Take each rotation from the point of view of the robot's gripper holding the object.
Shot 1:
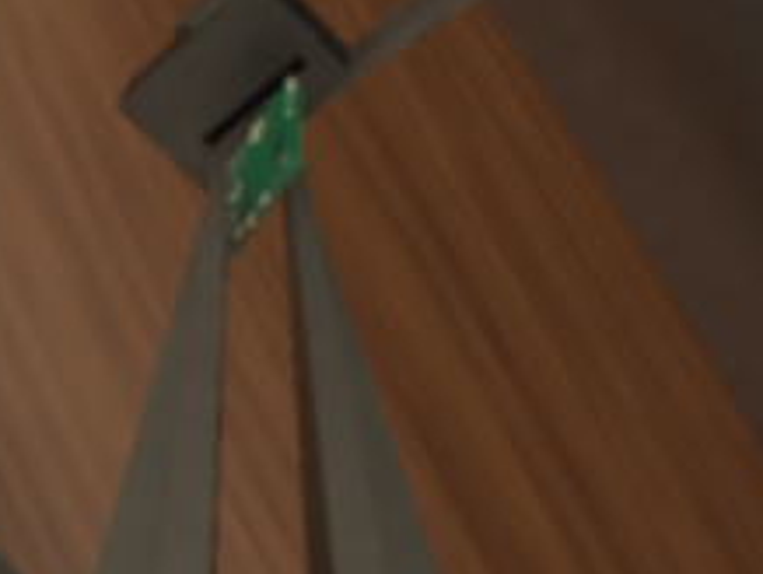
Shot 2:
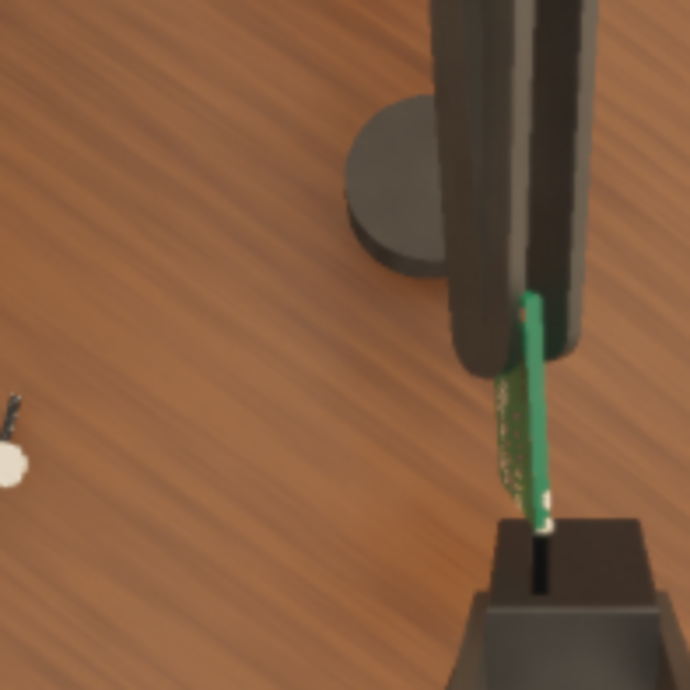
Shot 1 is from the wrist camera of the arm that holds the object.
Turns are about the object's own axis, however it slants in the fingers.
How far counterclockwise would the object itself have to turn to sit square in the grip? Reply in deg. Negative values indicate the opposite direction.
32
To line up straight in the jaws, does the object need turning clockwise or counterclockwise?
counterclockwise
